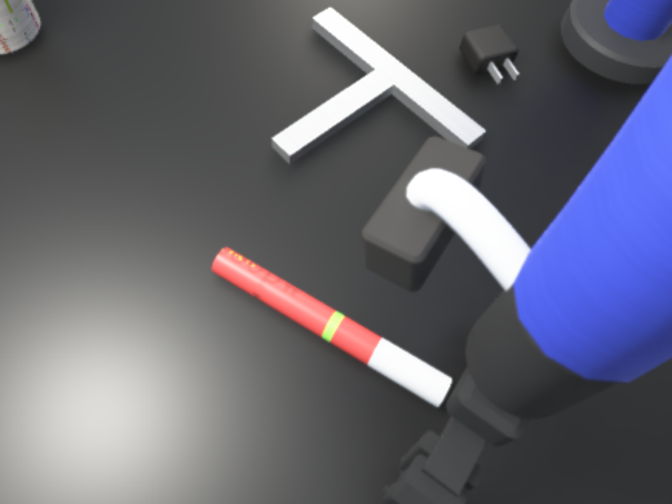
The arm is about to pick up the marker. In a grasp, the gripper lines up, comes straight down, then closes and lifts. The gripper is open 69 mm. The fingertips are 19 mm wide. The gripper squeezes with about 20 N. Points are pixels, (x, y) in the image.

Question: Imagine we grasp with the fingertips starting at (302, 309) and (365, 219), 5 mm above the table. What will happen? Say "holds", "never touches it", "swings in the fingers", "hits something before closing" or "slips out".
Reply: hits something before closing
